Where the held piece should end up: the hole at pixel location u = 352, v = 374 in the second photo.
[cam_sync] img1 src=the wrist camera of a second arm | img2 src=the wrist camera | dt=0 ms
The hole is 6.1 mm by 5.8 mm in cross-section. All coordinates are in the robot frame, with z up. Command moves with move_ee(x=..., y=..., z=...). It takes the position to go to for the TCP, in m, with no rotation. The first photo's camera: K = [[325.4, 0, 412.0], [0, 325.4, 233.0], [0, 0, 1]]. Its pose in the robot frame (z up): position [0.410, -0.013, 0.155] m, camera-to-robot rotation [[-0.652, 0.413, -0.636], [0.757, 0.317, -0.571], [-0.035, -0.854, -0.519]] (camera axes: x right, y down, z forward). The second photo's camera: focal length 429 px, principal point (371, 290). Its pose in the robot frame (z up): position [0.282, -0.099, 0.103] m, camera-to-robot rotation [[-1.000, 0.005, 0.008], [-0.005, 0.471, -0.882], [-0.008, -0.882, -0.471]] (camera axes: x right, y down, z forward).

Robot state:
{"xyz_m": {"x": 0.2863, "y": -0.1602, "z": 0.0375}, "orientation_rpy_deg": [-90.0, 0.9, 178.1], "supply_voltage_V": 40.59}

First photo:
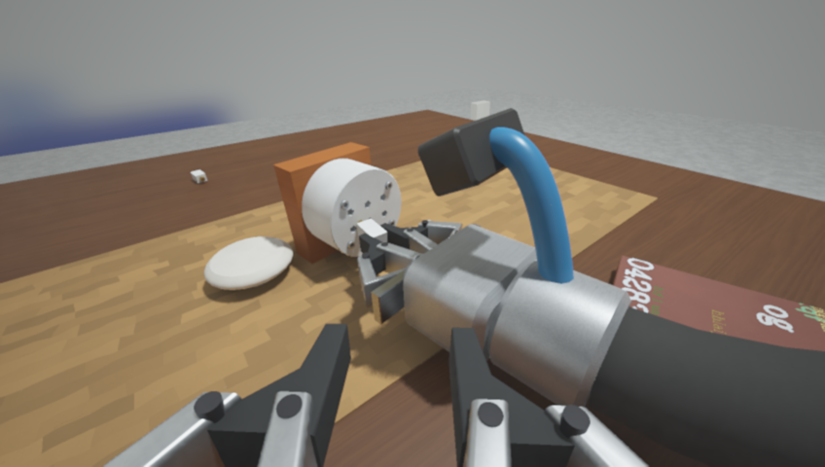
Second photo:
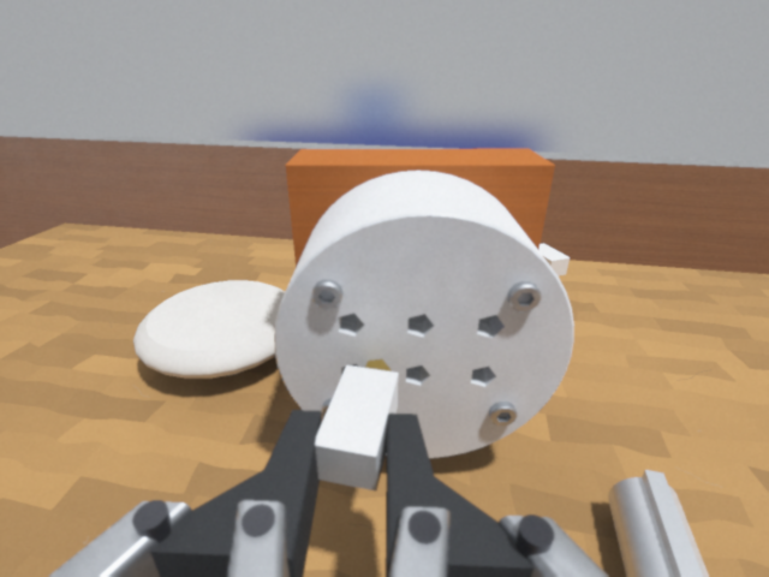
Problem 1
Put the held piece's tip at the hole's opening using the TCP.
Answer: move_ee(x=0.2926, y=-0.1611, z=0.0348)

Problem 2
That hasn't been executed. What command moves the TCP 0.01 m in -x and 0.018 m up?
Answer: move_ee(x=0.2763, y=-0.1602, z=0.0555)

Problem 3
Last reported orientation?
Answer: [-90.0, 0.9, 178.1]
